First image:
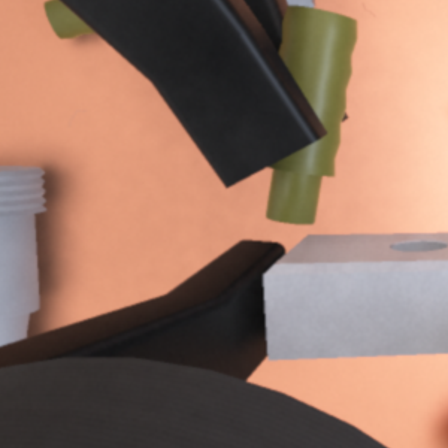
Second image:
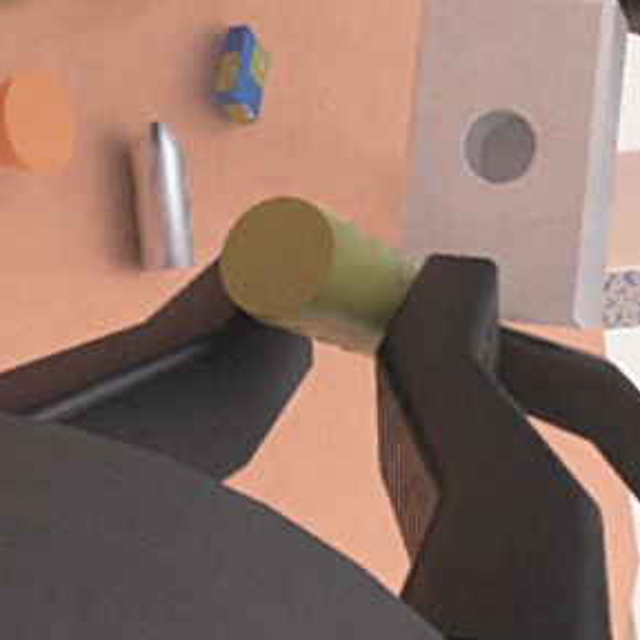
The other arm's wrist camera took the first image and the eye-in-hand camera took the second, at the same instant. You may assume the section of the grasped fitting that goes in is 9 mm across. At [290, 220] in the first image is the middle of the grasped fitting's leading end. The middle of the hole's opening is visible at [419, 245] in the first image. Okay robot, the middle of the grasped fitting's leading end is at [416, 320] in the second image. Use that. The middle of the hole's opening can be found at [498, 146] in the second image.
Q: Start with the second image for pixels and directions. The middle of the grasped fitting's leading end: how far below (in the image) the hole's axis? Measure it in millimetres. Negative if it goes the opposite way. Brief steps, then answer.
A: Tip at [416, 320], hole at [498, 146]
Gap along the axis ≈ 3.6 mm
Pushed straight in, it lands at [424, 319]
Its miss has a component of 185.4 px down in the image
Scale that way ≈ 7.33 px/mm
Offset = 185.4 / 7.33 = 25.3 mm
Final answer: 25.3
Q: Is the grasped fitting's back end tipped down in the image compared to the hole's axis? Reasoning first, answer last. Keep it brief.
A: Tip at [416, 320]
30 mm back along its center line: [317, 274]
If it were straight, that would be at [330, 325]
The difference has a component of 46.4 px up in the image
At about 9.3 px/mm, that's 46.4 / 9.3 = 5.0 mm
Its back end leans asin(5.0 / 30) = 10° that way, so its tip points down in the image
Final answer: No
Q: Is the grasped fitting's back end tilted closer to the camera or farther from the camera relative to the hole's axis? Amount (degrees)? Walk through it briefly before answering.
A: If it were straight, the grasped fitting would be seen about 18° from end-on
It's seen about 23° from end-on
Its back end leans 23 - 18 = 5° farther from the camera, so its tip points closer to the camera
Final answer: Farther, 5°
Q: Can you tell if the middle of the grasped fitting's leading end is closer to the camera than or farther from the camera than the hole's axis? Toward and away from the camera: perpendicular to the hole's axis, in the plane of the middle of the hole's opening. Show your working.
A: The second image: tip at [416, 320], hole at [498, 146]
The first image: tip at [290, 220], hole at [419, 245]
Let g be the gap along the axis, d the offset away from the second image's camera, and s the offset downward in the second image
s ≈ 25.3 mm
In the second image it looks -1.5 mm out along the axis: 0.27 g + 0.92 d - 0.28 s = -1.5
In the first image it looks 5.5 mm out along the axis: 0.98 g + 0.2 d + 0.04 s = 5.5
Solving: g = 3.6 mm, d = 5.0 mm
Final answer: Farther
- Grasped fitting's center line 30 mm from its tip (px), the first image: [315, 63]
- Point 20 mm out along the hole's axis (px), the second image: [459, 124]
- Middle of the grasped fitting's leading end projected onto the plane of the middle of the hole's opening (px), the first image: [291, 239]
